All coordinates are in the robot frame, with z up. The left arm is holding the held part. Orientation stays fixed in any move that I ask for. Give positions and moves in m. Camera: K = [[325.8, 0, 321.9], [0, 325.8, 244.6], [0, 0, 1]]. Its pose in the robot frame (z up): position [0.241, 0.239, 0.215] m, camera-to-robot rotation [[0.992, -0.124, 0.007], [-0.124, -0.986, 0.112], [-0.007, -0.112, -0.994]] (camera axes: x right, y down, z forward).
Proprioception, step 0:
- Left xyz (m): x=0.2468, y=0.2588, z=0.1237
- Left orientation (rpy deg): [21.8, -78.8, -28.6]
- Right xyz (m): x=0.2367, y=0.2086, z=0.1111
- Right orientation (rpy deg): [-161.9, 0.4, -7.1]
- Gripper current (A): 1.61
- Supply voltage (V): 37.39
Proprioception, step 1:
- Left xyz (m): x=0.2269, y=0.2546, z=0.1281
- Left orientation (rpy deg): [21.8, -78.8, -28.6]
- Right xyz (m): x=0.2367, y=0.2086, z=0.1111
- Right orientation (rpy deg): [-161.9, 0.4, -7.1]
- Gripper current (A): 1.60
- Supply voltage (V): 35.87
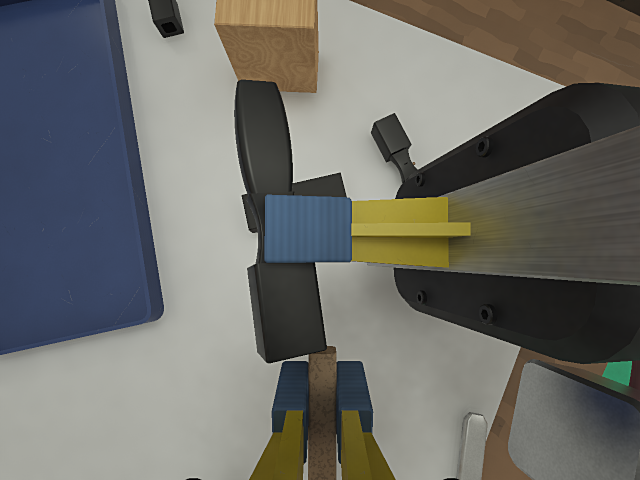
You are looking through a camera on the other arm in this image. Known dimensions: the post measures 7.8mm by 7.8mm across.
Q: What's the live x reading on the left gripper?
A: 0.2269
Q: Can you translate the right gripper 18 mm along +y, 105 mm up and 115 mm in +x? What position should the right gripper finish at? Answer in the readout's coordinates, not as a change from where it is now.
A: x=0.3517, y=0.2266, z=0.2161
